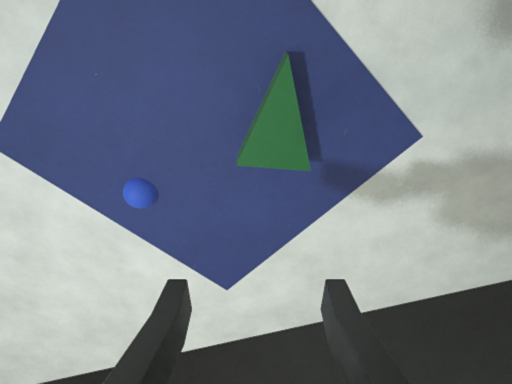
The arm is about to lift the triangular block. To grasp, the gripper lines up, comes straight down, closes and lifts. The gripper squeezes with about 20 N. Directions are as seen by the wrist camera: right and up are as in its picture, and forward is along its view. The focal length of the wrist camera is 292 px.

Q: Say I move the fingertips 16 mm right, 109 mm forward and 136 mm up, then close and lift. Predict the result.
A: It's held firmly, and lifts cleanly.

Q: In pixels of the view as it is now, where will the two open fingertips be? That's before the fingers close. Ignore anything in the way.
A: (238, 86) and (312, 86)
